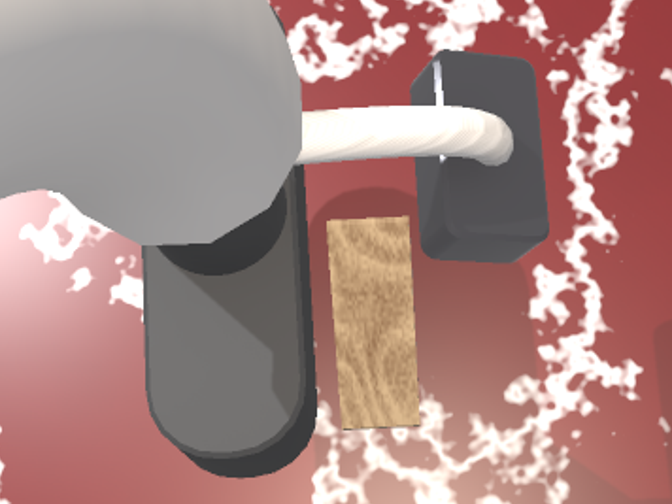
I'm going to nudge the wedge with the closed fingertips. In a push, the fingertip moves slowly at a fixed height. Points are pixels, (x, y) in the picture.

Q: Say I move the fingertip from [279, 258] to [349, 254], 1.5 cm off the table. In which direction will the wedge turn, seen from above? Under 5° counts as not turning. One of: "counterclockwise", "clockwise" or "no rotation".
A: clockwise
